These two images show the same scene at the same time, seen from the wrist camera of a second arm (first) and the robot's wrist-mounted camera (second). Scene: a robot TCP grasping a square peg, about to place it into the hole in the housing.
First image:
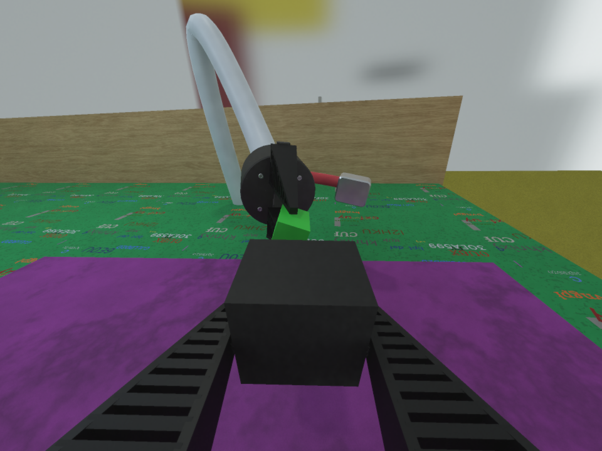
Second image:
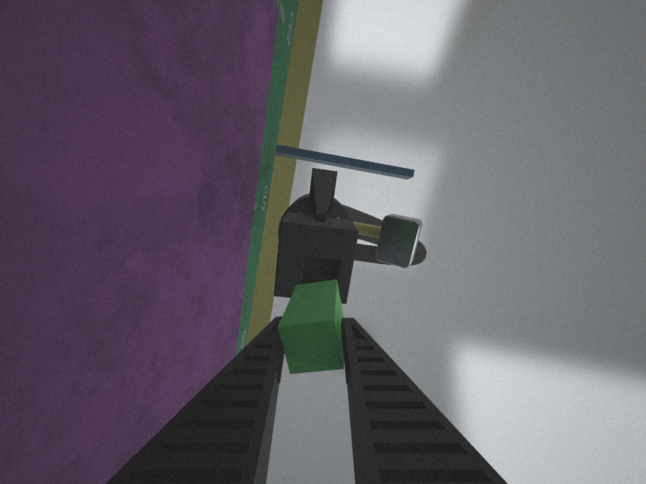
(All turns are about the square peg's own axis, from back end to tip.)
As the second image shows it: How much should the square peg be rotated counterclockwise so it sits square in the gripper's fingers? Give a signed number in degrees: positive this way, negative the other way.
-12
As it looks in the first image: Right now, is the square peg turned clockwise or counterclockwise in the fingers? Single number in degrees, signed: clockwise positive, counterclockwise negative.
12
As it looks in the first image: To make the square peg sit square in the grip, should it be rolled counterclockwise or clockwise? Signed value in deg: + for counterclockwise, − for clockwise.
12
